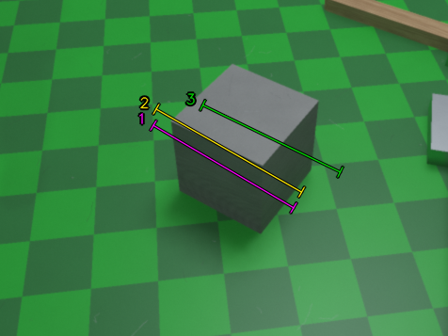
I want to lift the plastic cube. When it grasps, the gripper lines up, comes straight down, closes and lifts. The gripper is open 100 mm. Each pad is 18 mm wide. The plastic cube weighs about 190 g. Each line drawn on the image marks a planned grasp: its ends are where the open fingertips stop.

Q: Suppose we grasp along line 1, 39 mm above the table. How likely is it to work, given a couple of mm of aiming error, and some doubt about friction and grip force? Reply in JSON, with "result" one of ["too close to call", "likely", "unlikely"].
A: {"result": "likely"}
